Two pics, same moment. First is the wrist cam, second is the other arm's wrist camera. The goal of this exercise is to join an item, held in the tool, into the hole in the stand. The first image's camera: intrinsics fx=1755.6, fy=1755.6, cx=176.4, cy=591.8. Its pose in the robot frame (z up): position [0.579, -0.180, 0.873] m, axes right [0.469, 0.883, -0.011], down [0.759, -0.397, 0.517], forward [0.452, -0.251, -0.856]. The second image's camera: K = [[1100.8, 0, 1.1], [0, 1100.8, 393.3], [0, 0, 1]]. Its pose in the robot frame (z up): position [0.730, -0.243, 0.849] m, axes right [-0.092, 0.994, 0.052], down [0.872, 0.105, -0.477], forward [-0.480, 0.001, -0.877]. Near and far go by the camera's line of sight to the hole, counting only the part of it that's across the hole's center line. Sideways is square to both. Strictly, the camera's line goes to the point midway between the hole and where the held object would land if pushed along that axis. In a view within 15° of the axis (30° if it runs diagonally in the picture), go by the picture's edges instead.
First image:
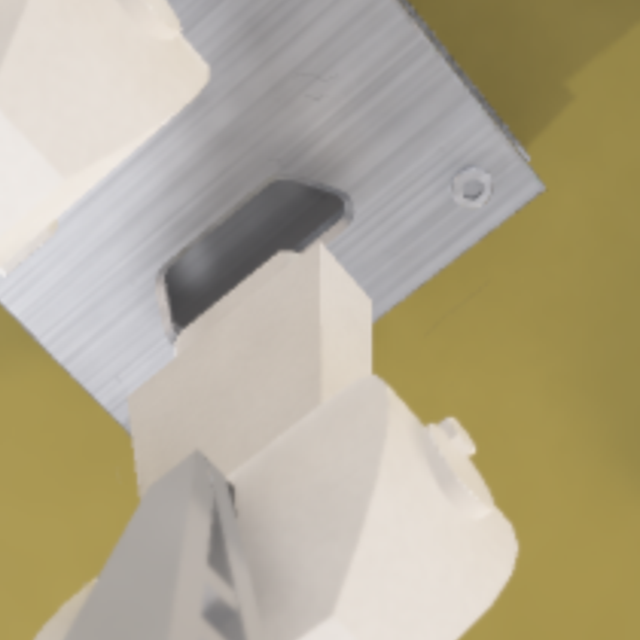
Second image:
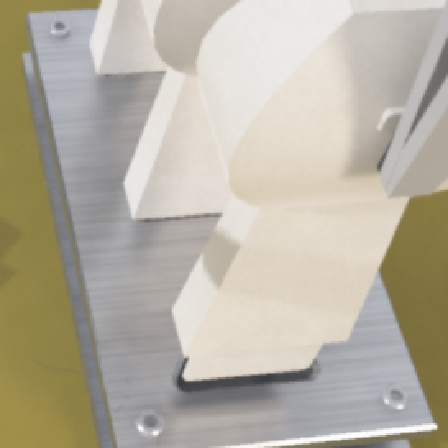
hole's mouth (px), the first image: (243,255)
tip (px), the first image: (245,309)
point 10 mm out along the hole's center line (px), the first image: (245,291)
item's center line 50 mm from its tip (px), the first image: (259,554)
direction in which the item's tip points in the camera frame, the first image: [0.01, -0.52, 0.86]
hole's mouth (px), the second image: (243,361)
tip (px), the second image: (242,360)
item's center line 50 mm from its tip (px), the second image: (349,138)
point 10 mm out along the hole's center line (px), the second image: (259,328)
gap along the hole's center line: 5.5 mm
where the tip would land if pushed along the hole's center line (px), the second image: (233,378)
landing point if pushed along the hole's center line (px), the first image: (244,289)

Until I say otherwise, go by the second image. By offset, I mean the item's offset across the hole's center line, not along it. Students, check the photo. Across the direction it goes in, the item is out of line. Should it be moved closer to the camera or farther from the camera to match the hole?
Farther

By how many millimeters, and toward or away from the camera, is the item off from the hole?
3.7 mm toward the camera.
